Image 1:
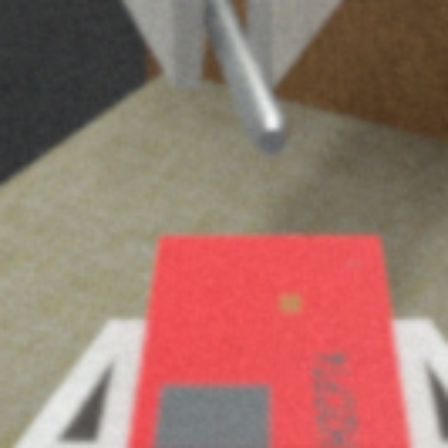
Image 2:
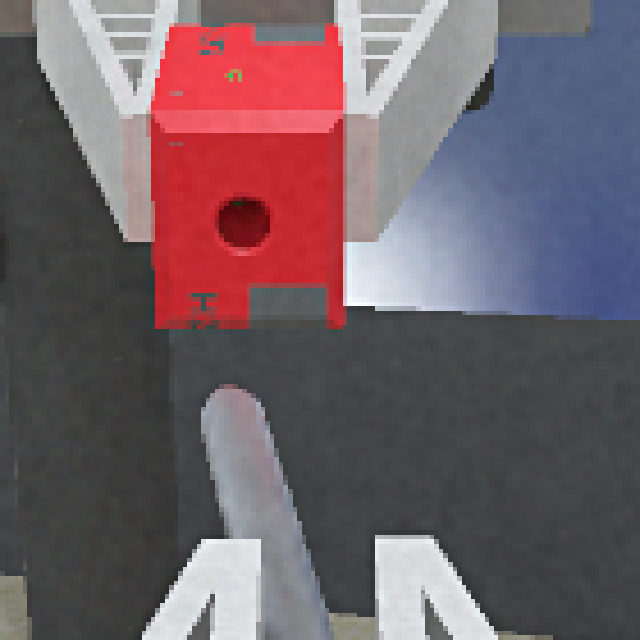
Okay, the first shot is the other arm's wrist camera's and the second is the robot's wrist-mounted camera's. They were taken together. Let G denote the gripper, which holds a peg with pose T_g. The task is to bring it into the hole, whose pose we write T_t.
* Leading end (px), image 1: (272,141)
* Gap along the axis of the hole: 60 mm
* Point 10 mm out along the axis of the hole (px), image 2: (241,252)
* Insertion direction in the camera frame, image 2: [-0.01, -0.49, 0.87]
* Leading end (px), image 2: (228,405)
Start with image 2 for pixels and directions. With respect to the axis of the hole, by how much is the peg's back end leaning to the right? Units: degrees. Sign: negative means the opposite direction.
8
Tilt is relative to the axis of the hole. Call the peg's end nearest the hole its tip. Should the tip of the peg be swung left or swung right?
It should be swung right.
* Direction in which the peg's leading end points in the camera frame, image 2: [-0.14, -0.48, 0.86]
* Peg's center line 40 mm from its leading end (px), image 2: (282,600)
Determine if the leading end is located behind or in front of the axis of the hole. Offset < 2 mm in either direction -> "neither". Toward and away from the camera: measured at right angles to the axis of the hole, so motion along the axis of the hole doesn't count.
neither
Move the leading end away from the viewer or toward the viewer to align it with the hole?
Away
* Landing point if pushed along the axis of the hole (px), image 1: (273,326)
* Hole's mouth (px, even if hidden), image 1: (274,339)
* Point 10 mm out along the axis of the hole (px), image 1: (274,301)
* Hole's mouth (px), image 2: (243,225)
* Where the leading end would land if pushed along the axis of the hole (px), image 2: (244,212)
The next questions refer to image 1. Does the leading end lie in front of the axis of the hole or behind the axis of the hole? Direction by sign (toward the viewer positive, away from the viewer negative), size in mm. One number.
2
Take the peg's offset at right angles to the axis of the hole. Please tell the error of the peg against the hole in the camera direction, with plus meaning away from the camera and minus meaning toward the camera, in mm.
-2 mm
